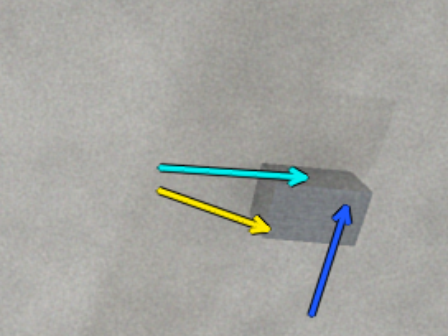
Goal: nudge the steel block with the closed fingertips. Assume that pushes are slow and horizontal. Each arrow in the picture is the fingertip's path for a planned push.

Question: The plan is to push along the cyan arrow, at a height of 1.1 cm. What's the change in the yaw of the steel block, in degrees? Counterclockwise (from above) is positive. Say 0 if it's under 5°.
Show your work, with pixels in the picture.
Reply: The push goes from (160, 167) to (304, 177).
In the picture, it goes mostly right.
The center of mass is at (307, 203).
The push's line passes above the center of mass.
Pushing right, above the center of mass, turns it clockwise.
Answer: -28
